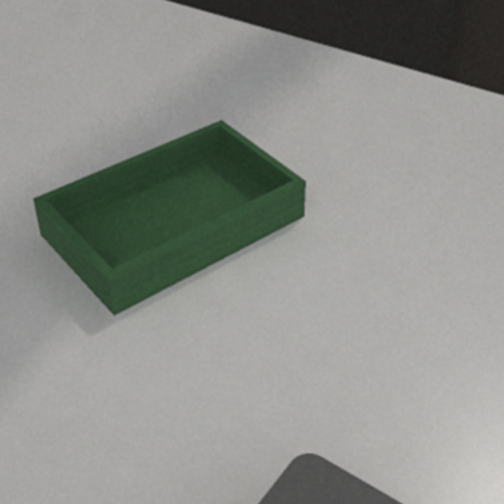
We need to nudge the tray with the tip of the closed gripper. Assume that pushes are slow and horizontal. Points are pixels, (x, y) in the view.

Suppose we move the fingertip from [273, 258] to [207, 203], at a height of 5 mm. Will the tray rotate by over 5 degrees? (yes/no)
yes
